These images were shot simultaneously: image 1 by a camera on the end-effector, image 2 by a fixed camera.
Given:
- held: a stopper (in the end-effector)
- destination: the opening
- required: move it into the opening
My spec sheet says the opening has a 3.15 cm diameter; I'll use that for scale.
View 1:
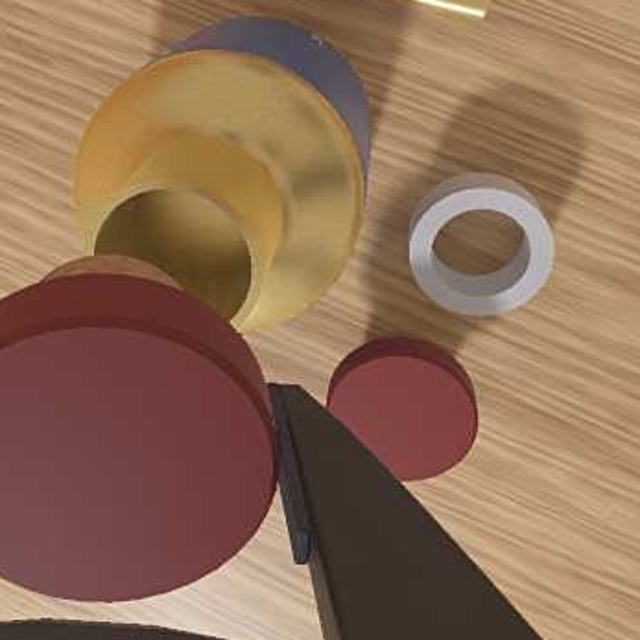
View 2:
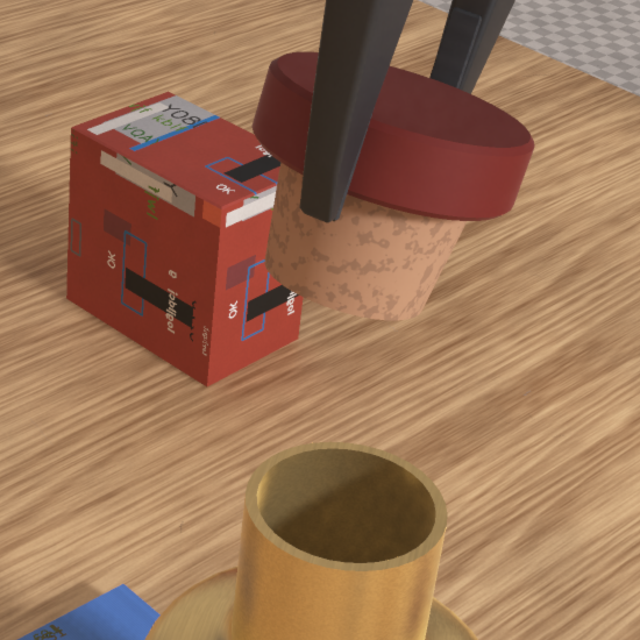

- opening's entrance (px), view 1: (171, 266)
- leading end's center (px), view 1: (107, 334)
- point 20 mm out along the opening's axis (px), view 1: (145, 307)
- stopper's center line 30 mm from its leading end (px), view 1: (99, 465)
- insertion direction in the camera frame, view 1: [0.25, -0.34, 0.91]
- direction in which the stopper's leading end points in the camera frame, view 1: [0.00, -0.43, 0.90]
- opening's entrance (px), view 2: (346, 503)
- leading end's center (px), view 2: (343, 283)
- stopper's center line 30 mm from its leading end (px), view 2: (400, 109)
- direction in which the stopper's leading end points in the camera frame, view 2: [-0.26, 0.89, 0.38]
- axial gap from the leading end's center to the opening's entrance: 43.3 mm
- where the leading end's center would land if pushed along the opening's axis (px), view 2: (316, 491)
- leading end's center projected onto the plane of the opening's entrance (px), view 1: (172, 238)
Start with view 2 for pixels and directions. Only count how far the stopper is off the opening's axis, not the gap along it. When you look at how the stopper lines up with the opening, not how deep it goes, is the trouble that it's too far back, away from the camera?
Yes
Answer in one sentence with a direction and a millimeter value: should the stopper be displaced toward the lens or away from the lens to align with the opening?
It should be displaced 2.1 mm toward the lens.
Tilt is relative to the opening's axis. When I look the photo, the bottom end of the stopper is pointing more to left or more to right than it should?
left
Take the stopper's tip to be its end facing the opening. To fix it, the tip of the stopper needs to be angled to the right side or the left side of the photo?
It needs to be angled to the right side.
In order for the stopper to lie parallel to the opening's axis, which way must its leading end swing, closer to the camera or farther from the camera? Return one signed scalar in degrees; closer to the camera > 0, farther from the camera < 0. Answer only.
-12
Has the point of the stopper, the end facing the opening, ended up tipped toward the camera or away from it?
Toward the camera
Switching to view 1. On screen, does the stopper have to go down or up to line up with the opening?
Down
